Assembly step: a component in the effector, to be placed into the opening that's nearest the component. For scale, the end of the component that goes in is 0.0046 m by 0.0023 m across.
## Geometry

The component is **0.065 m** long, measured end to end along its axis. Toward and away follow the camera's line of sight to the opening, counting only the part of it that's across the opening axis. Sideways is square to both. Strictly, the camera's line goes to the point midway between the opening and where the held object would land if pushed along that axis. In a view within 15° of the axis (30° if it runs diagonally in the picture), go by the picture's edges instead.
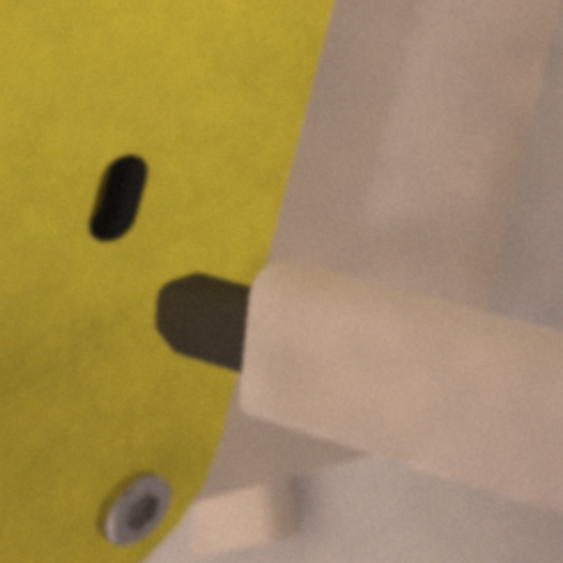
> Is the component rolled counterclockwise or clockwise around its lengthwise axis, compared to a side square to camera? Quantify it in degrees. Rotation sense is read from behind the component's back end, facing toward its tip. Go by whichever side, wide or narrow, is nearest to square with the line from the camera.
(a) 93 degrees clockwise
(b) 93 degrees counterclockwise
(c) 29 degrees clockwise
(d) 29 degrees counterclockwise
d
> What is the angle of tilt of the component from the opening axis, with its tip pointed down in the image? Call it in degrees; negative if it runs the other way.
4
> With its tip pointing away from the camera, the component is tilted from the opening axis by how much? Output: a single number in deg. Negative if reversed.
-4
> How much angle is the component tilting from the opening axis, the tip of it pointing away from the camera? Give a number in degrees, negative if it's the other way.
-4
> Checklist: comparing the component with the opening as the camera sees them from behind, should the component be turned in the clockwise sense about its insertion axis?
Yes
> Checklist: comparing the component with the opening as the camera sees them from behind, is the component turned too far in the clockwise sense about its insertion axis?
No
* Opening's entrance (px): [118, 198]
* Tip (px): [167, 306]
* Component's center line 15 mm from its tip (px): [383, 369]
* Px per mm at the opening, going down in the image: 19.0
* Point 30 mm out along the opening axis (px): [517, 342]
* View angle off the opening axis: 38 degrees
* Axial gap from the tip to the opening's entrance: 6.4 mm
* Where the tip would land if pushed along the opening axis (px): [94, 276]
